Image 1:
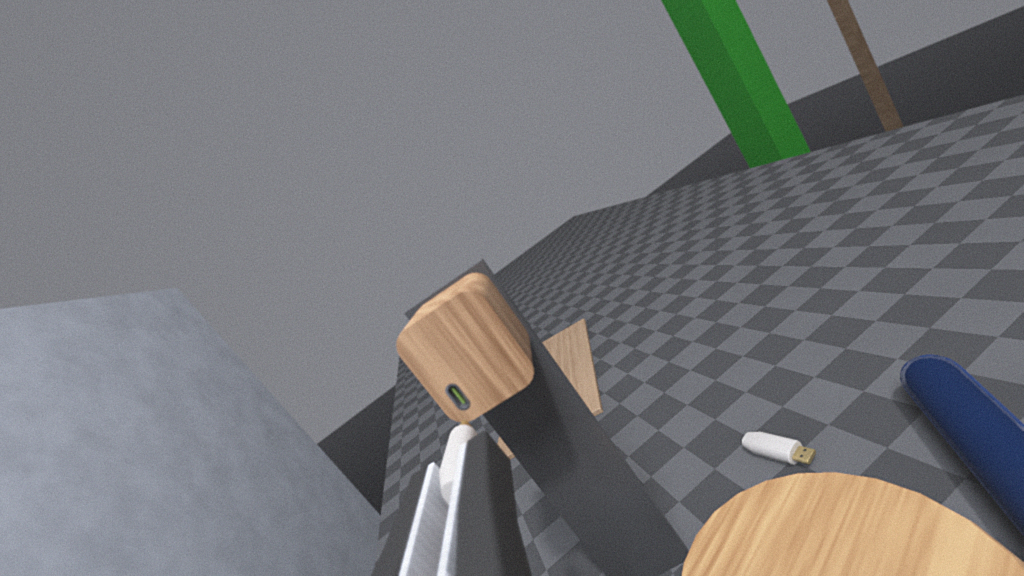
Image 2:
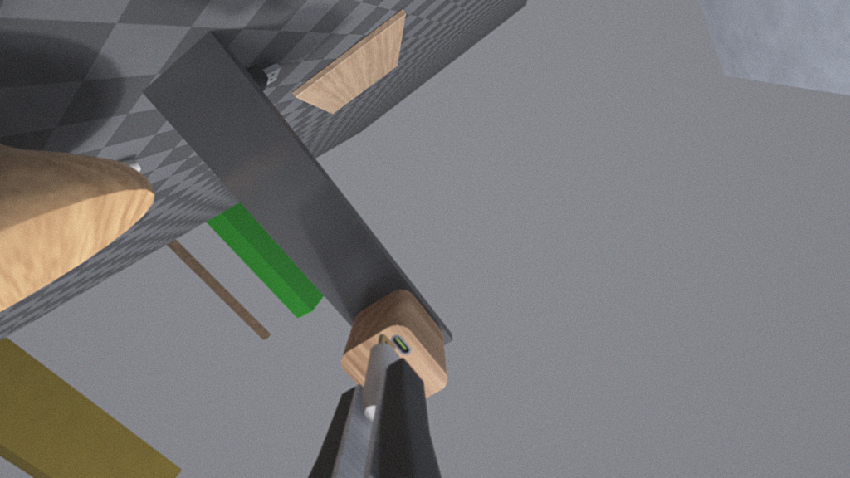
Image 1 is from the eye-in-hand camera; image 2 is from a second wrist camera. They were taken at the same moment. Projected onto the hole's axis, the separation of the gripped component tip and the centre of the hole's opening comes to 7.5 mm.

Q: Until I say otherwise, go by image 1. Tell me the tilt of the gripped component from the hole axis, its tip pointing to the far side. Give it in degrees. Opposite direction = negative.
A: 4
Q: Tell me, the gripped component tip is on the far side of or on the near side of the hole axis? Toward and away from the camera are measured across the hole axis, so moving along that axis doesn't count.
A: Far side
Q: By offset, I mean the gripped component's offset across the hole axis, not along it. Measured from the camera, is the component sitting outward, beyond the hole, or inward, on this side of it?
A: Outward
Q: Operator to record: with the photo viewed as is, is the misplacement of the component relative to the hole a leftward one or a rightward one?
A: Rightward
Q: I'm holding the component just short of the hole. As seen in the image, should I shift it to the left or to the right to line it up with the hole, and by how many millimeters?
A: To the left, 6.0 mm
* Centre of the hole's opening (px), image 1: (457, 397)
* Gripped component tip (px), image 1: (470, 430)
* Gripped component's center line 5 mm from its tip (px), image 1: (468, 438)
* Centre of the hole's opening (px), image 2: (401, 344)
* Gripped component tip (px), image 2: (387, 341)
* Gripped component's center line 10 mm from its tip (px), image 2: (384, 360)
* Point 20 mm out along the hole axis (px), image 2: (397, 381)
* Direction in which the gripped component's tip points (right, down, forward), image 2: [-0.01, -0.41, 0.91]
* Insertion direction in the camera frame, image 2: [-0.01, -0.35, 0.94]
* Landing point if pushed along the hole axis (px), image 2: (389, 329)
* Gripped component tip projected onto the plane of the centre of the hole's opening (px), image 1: (472, 417)
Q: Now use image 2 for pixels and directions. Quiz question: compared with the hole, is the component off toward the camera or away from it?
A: Toward it
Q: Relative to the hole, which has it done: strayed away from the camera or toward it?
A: toward
